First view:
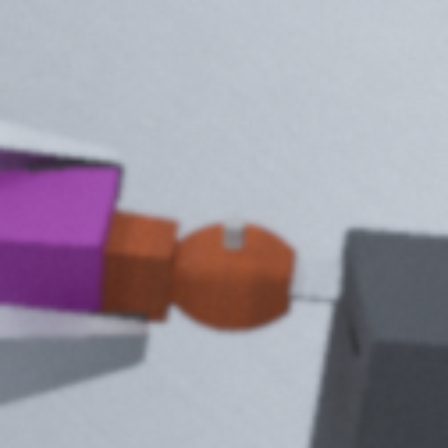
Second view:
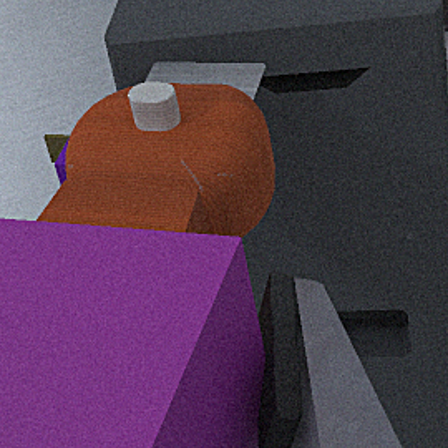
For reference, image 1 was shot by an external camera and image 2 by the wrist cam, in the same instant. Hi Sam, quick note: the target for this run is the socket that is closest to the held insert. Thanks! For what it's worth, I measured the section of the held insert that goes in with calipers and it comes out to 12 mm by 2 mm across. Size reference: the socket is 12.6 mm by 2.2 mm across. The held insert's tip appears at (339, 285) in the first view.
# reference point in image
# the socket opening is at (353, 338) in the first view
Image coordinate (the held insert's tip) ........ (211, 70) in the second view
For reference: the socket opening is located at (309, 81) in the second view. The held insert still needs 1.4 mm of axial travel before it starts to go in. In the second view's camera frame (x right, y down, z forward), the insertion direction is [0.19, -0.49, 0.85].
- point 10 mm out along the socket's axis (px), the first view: (283, 332)
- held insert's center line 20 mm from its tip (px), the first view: (199, 273)
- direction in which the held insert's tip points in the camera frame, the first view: [1.00, 0.09, -0.03]
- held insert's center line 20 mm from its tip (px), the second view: (154, 200)
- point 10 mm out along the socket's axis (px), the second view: (306, 135)
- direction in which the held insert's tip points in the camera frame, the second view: [0.33, -0.57, 0.76]
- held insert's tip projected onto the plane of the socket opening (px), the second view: (212, 63)
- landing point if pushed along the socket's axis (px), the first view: (349, 286)
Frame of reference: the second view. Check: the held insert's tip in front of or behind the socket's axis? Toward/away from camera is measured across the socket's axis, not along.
in front
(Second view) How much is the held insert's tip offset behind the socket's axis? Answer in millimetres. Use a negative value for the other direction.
-0.8
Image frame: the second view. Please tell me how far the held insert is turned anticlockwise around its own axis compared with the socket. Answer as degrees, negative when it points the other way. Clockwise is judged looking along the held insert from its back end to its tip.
-0.6
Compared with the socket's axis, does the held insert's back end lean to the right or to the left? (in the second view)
left
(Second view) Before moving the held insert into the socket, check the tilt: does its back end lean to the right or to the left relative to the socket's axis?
left
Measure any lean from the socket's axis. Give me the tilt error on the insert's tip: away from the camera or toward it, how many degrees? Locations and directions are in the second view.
Toward the camera, 6.9°
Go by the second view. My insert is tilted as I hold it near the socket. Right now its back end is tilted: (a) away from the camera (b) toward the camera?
a
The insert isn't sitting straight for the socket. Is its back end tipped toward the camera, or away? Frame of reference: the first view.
Away
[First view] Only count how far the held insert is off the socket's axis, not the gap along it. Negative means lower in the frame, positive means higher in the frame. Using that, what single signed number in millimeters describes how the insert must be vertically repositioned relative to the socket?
-7.2 mm
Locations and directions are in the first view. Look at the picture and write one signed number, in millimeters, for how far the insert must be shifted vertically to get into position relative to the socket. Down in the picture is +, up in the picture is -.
+7.2 mm
